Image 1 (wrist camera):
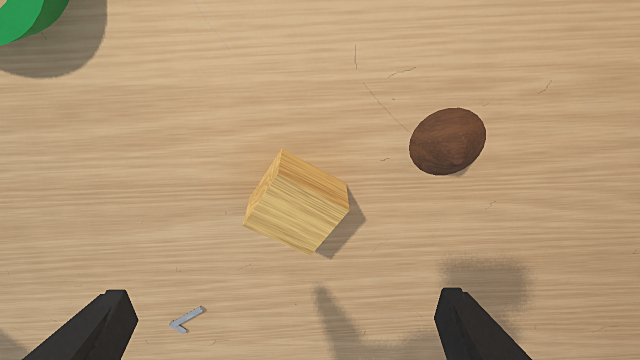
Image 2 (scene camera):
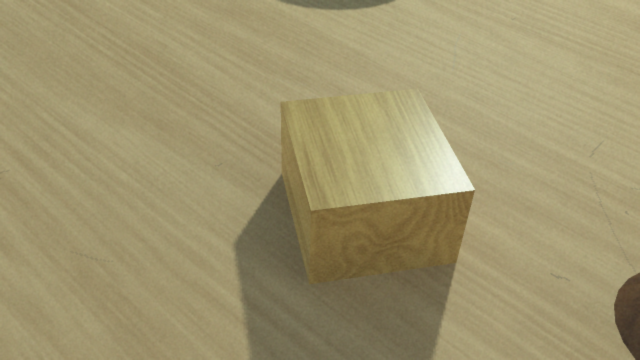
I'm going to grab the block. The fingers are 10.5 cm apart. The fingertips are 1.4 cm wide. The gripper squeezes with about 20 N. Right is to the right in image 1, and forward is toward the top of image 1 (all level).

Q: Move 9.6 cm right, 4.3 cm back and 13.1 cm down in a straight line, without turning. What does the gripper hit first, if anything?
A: The block
